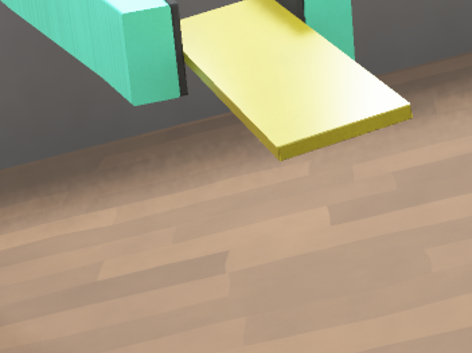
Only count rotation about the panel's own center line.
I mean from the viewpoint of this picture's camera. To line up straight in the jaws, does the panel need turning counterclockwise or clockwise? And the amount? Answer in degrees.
clockwise, 6.8°

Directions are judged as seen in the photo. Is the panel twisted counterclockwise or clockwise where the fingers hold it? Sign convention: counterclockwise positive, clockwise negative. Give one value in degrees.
6.8
